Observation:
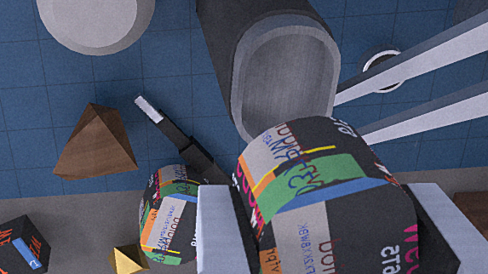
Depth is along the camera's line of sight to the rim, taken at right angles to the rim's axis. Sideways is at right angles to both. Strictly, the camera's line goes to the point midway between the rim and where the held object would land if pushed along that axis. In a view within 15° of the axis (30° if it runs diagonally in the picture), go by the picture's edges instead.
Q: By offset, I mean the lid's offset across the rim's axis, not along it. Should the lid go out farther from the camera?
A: No

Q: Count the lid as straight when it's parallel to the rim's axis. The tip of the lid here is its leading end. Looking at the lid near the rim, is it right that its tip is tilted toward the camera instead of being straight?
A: Yes

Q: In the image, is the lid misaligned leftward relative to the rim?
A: Yes

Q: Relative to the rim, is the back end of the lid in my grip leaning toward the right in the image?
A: Yes

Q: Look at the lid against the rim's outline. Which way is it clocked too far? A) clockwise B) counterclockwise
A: B

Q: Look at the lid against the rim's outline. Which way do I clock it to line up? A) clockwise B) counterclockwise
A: A

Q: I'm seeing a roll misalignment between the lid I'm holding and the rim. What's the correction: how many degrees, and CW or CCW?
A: 16° CW

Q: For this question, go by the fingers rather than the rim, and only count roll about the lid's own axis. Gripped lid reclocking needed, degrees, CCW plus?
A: -16°
